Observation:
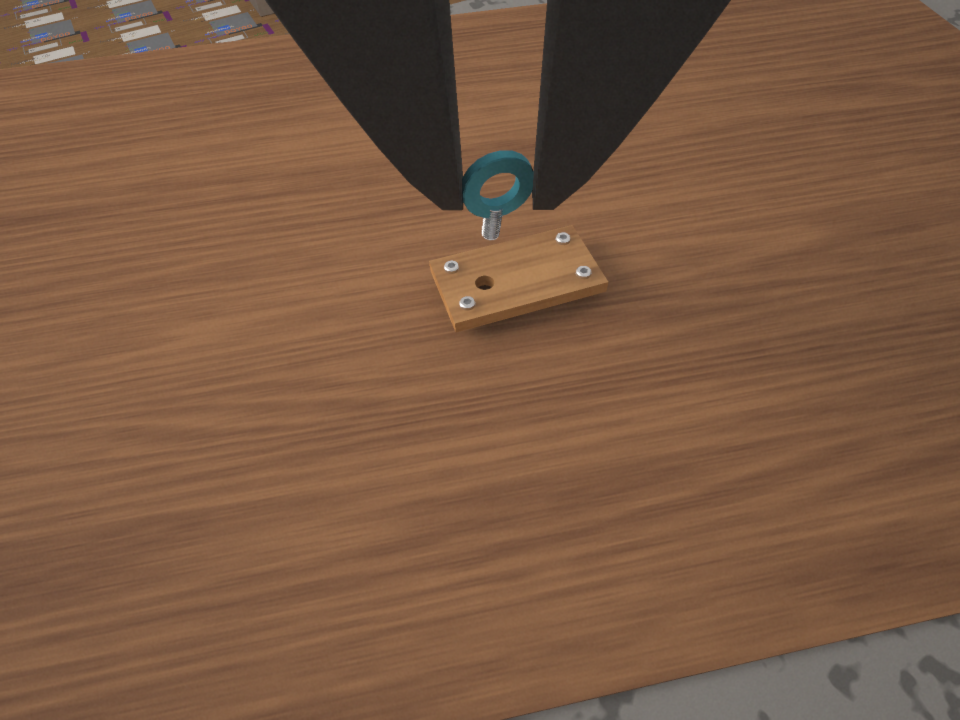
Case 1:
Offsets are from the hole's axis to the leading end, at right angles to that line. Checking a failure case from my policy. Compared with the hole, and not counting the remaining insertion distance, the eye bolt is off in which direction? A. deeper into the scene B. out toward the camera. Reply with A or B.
A
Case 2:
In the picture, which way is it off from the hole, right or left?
right
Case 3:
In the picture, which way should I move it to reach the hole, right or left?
left
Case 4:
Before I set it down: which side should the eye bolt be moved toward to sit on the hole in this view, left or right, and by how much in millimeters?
Left, 2 millimeters
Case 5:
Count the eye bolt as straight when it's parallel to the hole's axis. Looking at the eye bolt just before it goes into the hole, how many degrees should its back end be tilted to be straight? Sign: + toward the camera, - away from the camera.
-3°
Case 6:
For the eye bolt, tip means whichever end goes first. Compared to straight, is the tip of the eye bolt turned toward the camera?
No
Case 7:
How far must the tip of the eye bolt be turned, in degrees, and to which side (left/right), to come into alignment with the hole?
7 degrees, right
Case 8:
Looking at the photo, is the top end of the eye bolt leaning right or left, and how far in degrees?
Right, 7°
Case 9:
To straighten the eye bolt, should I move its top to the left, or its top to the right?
Top to the left
